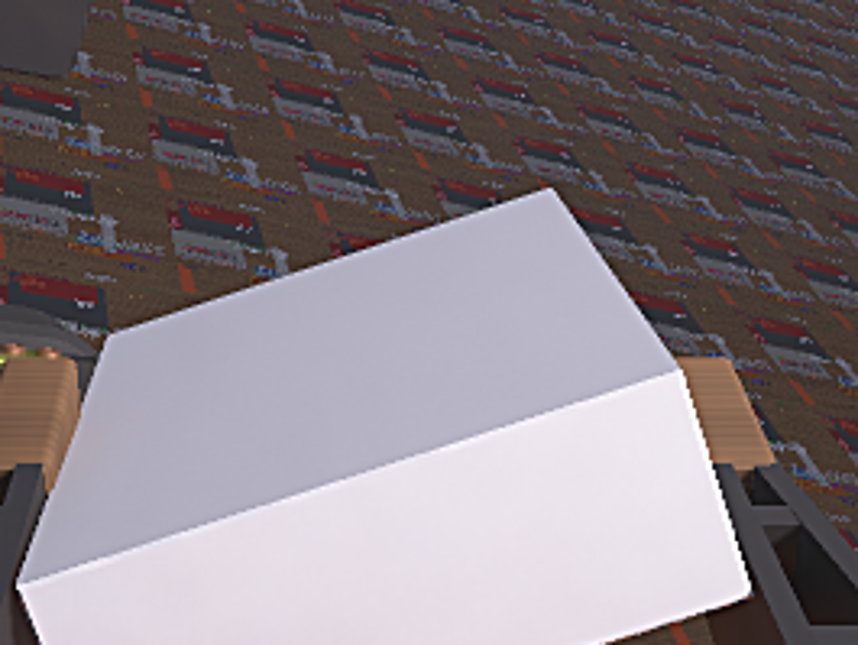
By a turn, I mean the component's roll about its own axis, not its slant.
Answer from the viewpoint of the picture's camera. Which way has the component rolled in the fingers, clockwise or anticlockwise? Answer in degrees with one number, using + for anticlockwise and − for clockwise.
+19
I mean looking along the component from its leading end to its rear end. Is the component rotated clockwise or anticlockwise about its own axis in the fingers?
Clockwise
